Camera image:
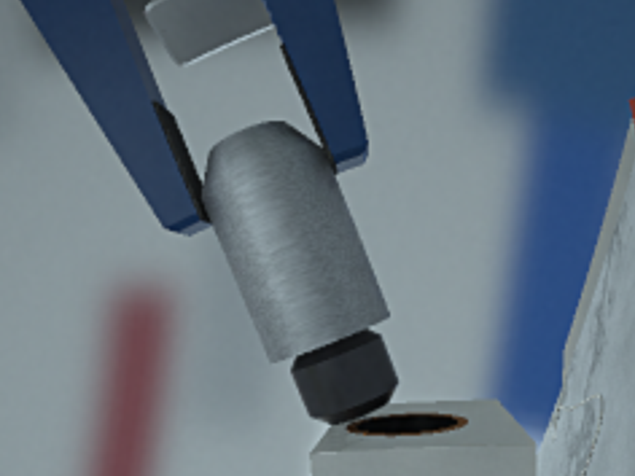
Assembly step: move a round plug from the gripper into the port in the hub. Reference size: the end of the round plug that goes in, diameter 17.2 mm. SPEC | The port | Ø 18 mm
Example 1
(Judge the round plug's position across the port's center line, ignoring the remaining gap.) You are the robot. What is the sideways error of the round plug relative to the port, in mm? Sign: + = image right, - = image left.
-8 mm
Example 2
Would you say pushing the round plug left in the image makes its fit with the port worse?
Yes
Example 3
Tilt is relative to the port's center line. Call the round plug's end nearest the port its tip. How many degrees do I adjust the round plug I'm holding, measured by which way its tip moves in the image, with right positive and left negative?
-17°
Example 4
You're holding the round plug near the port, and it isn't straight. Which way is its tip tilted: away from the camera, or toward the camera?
away
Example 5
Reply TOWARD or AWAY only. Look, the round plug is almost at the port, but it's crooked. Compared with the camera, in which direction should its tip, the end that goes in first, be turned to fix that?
TOWARD
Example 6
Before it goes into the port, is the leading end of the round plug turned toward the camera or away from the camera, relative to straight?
away
